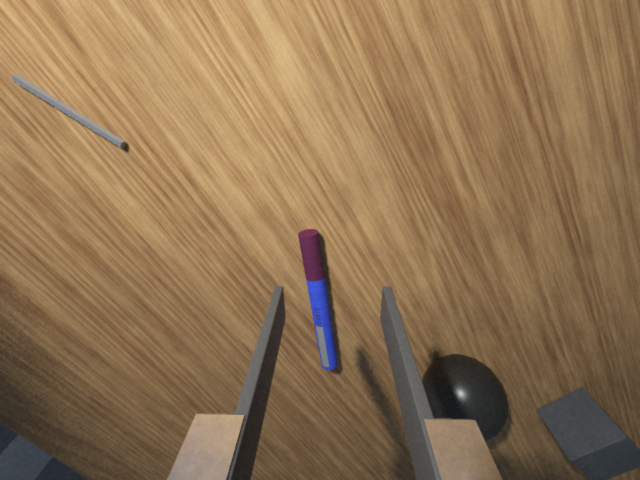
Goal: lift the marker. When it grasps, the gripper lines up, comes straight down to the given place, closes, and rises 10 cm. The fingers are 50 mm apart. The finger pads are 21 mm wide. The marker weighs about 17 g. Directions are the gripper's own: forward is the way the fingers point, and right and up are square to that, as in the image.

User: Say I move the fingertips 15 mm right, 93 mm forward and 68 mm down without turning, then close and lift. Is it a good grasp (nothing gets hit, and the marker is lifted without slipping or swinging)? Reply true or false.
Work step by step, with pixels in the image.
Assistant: Open fingertips: (321, 301) and (377, 301)
Their height above the table: 2 mm
Way in: a finger hits the marker at (318, 302).
Answer: false

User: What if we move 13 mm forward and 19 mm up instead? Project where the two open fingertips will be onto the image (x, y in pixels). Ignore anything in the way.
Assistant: (285, 257) and (379, 257)

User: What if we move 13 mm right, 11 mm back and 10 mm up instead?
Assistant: (306, 297) and (413, 297)

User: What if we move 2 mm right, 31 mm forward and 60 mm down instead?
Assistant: (299, 345) and (371, 345)

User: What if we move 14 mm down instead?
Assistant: (286, 322) and (379, 323)

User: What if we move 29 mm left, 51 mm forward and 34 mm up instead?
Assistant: (248, 209) and (326, 208)

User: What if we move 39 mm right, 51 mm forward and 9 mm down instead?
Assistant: (352, 268) and (426, 268)

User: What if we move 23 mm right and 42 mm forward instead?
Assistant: (329, 262) and (406, 262)

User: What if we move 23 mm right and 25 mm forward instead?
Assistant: (329, 276) and (414, 276)
